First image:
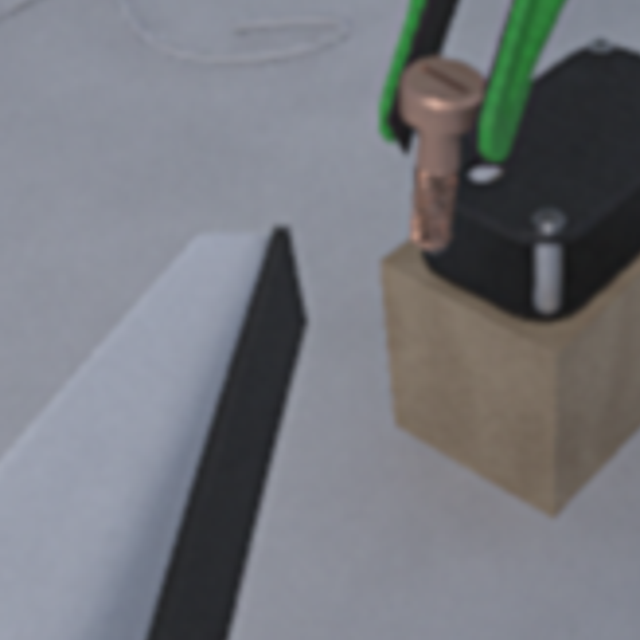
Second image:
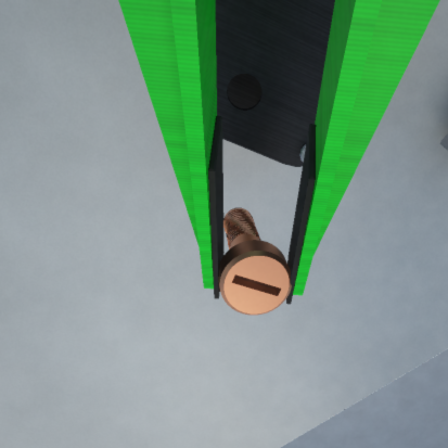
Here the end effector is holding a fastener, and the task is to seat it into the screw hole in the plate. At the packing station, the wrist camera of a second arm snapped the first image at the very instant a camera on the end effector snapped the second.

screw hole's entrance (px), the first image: (487, 169)
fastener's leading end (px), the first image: (429, 235)
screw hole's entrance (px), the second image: (244, 92)
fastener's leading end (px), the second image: (238, 221)
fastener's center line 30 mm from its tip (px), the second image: (253, 272)
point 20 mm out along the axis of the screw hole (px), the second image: (244, 107)
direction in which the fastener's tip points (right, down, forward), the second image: [-0.16, -0.48, 0.86]
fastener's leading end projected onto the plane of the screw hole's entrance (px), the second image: (238, 213)
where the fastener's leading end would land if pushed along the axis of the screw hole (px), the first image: (431, 259)
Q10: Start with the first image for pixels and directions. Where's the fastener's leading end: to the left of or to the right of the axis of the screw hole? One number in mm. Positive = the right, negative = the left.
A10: -11.9
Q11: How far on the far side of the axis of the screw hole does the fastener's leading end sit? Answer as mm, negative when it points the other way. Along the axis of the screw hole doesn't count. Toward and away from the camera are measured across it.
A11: -29.0
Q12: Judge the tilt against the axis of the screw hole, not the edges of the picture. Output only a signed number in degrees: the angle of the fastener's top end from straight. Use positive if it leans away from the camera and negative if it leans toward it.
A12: -3
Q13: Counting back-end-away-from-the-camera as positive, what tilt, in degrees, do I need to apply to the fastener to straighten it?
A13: 3 degrees
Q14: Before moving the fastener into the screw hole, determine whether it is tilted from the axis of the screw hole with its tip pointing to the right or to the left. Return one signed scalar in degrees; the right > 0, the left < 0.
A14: -6
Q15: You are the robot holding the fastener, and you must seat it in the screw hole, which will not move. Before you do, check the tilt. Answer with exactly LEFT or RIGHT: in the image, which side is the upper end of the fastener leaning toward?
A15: RIGHT
